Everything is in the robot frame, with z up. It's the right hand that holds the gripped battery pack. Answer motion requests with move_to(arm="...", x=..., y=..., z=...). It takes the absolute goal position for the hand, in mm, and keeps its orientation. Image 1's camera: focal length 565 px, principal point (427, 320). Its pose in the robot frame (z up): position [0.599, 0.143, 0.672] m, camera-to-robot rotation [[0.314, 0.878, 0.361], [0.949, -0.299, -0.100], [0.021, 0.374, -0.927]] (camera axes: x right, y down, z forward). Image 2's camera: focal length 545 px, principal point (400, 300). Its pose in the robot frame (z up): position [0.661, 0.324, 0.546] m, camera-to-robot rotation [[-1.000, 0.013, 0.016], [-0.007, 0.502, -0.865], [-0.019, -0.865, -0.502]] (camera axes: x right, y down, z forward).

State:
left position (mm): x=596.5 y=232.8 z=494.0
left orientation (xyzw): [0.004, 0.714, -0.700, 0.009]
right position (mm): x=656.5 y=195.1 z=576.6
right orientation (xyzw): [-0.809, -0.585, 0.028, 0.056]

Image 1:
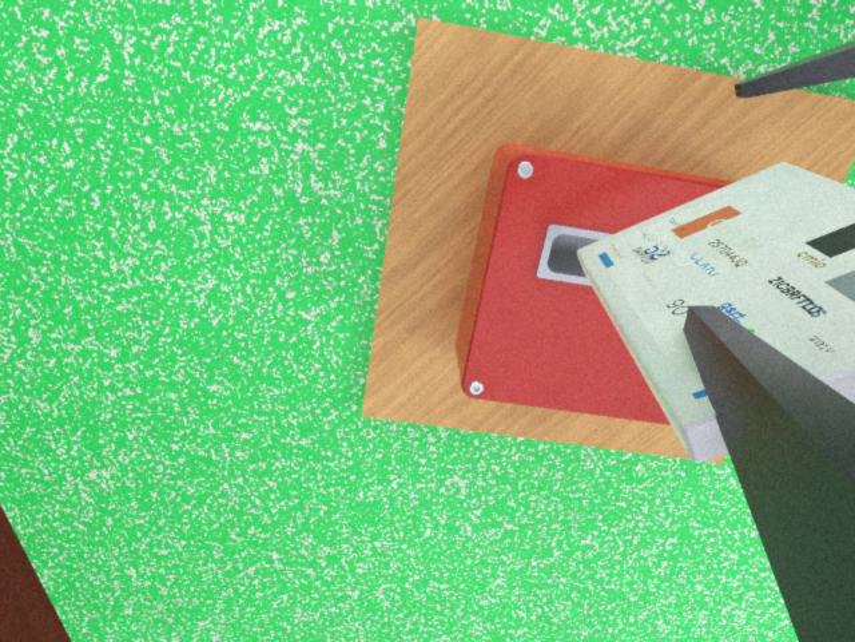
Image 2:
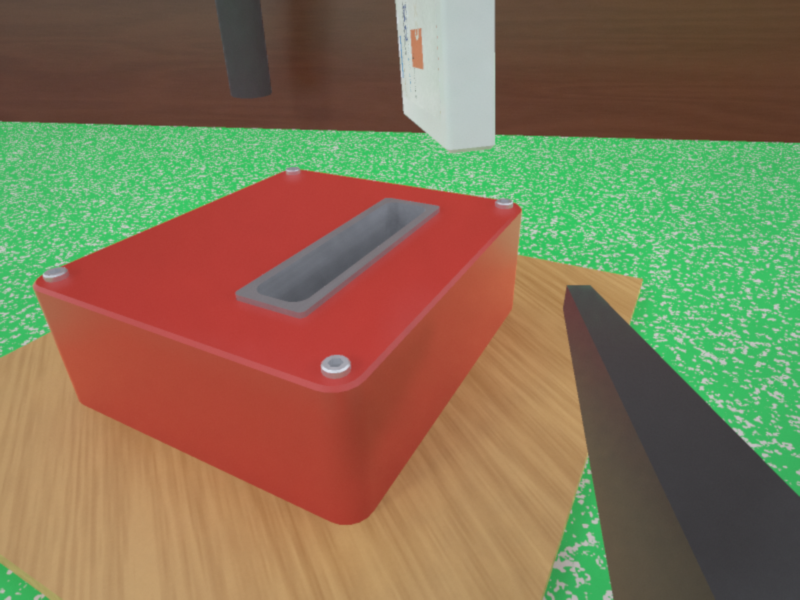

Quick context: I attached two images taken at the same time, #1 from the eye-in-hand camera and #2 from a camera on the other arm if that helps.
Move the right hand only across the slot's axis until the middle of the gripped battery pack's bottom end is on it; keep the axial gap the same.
move_to(arm="right", x=677.8, y=190.6, z=576.6)
